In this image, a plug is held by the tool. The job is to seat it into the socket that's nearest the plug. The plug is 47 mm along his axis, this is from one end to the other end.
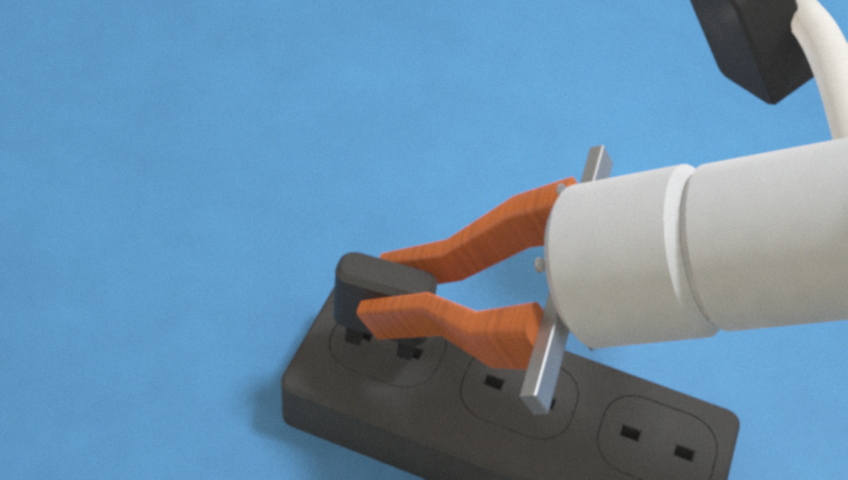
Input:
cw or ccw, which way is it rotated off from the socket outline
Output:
ccw
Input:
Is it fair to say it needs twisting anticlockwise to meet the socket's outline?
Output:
No
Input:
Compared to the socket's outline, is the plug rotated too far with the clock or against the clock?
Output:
against
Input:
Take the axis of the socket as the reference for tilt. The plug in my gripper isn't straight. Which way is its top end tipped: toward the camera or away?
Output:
Away from the camera.
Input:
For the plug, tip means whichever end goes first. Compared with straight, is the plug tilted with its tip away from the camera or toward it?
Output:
It's tilted with its tip toward the camera.
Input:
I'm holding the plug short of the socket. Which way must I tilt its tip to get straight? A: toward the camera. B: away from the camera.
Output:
B
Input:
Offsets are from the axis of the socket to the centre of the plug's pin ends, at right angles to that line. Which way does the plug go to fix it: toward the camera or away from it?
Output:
Away from the camera, 5.8 mm.
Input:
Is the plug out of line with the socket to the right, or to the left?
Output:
left
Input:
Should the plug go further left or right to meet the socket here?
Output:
right
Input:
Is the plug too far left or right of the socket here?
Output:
left
